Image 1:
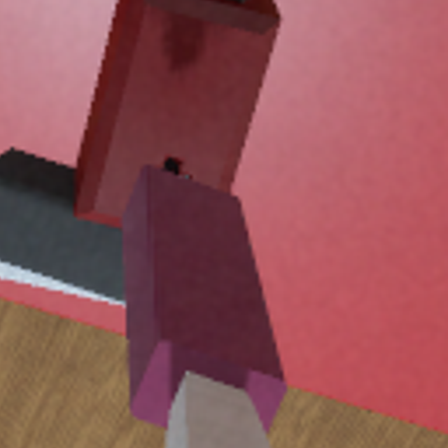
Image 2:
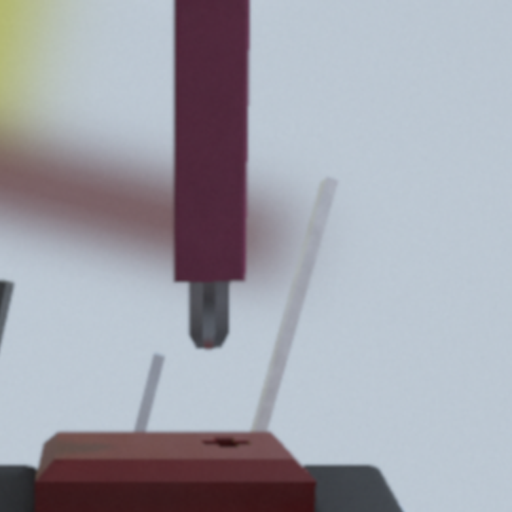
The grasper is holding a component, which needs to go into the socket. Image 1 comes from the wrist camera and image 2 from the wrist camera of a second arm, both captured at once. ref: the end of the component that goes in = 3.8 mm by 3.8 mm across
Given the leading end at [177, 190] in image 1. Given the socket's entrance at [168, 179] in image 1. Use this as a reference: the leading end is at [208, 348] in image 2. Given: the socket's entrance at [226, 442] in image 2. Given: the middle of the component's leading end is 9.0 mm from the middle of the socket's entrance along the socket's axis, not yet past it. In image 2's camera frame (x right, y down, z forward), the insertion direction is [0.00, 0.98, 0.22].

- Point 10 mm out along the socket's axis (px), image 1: [172, 212]
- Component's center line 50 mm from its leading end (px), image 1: [210, 411]
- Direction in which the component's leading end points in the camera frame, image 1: [-0.02, -0.44, 0.90]
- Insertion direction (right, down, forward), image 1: [-0.01, -0.46, 0.89]
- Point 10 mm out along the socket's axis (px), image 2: [229, 337]
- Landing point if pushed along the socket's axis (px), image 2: [205, 442]
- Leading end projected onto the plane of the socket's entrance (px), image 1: [174, 161]
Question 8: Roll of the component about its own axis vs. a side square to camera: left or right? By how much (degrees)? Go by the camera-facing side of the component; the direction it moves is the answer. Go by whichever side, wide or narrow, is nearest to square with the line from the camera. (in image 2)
Right, 1 degree
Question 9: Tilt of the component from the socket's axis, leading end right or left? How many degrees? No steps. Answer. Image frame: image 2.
Right, 1 degree
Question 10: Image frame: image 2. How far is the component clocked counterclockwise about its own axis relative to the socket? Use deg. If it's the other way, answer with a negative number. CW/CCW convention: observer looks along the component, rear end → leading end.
-6
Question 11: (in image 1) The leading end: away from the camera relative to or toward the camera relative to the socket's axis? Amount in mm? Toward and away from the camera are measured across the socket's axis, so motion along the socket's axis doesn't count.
Toward, 1.8 mm
